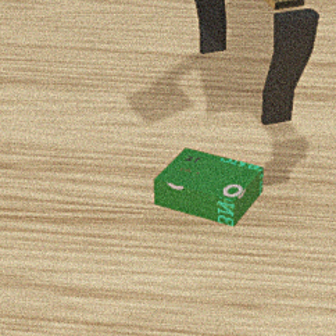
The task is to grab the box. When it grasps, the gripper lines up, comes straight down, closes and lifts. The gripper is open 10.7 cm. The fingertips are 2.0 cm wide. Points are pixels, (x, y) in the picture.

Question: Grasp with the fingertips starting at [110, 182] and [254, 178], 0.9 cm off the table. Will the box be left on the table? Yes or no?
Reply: Yes
